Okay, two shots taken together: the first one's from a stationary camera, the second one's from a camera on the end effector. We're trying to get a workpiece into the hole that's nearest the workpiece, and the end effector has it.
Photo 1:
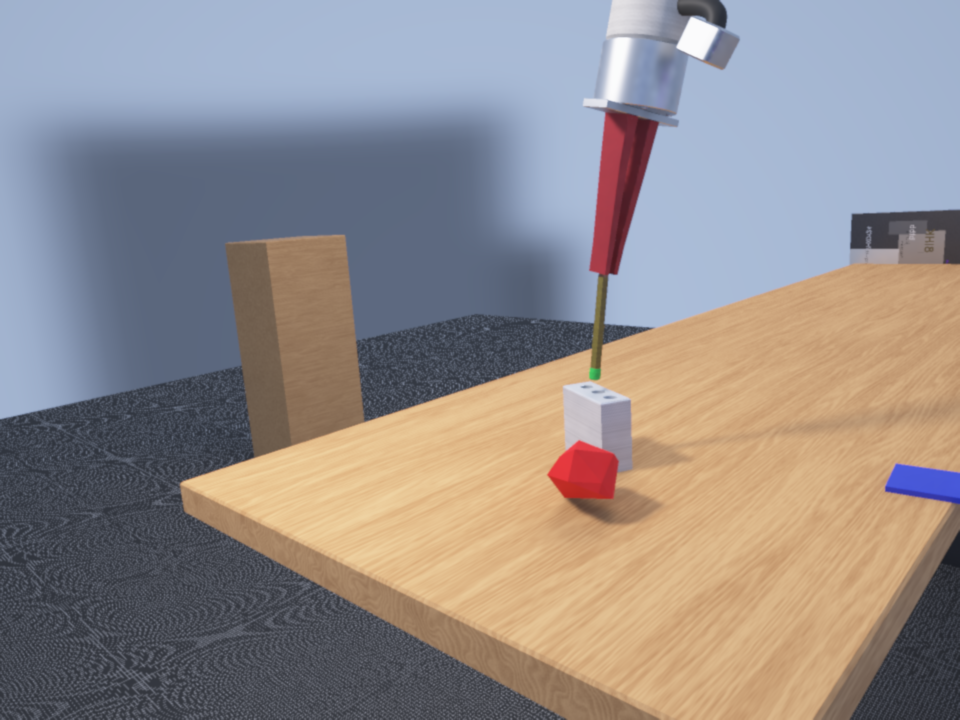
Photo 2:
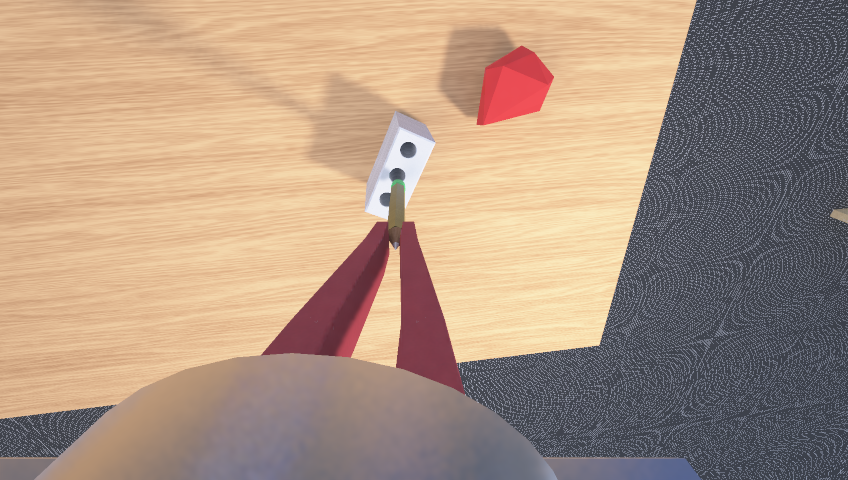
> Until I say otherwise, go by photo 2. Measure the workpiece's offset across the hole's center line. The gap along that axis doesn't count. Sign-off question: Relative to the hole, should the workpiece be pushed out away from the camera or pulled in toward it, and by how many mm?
In toward the camera, 3.7 mm
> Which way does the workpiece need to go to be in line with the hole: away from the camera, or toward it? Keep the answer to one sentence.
It needs to go toward the camera.
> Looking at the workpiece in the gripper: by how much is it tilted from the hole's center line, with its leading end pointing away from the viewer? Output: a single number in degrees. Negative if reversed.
6
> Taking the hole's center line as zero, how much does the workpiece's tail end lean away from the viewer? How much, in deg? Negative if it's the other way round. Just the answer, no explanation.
-6
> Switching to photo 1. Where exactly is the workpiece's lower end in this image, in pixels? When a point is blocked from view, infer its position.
[594, 379]
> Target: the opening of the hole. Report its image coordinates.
[598, 391]
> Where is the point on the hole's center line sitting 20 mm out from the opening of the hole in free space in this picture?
[597, 368]
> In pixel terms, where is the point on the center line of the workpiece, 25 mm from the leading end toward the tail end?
[597, 350]
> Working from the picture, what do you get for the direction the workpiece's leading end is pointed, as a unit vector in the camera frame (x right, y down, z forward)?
[-0.04, 0.97, 0.24]
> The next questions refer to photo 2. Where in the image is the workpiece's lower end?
[398, 185]
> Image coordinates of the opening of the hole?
[397, 175]
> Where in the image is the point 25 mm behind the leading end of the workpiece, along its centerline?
[397, 196]
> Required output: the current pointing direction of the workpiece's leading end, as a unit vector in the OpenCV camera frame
[-0.05, -0.41, 0.91]
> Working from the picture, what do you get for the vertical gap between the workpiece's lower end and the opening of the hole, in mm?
10.5
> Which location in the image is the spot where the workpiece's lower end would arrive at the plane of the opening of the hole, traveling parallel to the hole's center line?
[397, 180]
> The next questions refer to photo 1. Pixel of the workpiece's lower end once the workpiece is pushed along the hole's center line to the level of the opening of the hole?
[594, 391]
